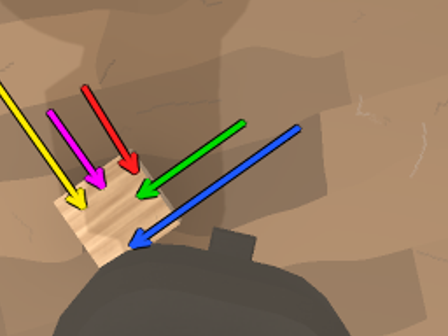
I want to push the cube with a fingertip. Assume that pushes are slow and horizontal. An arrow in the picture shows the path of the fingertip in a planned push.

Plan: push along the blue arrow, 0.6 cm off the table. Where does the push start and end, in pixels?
From (297, 128) to (133, 245)

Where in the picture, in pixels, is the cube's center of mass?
(119, 210)

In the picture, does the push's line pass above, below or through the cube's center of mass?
Below it

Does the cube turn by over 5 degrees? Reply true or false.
true
